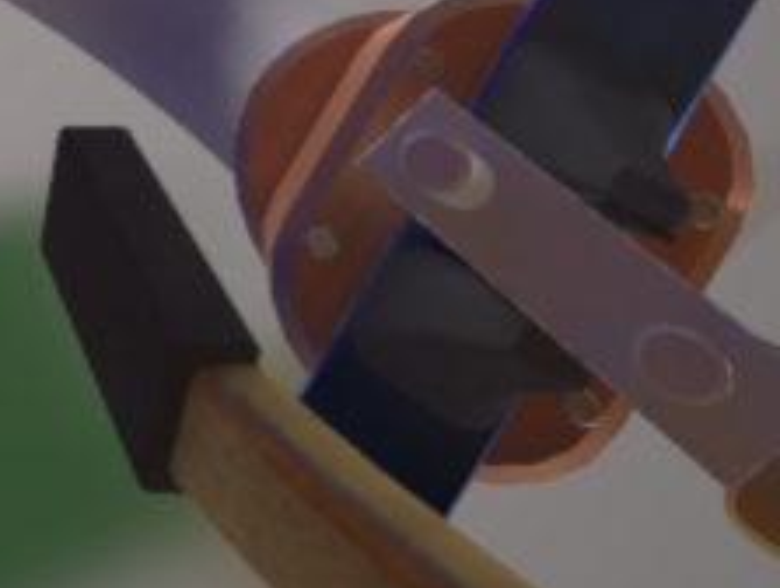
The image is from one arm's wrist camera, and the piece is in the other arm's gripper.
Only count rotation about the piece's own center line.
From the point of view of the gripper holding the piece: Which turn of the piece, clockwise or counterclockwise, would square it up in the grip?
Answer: clockwise
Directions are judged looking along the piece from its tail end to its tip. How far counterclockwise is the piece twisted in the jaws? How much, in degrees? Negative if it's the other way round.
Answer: 13
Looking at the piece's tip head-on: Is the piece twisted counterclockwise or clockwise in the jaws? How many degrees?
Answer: 13° clockwise
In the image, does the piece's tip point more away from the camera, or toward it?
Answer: toward
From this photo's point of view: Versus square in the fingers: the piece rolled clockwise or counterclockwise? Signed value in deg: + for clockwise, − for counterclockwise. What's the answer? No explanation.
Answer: 13
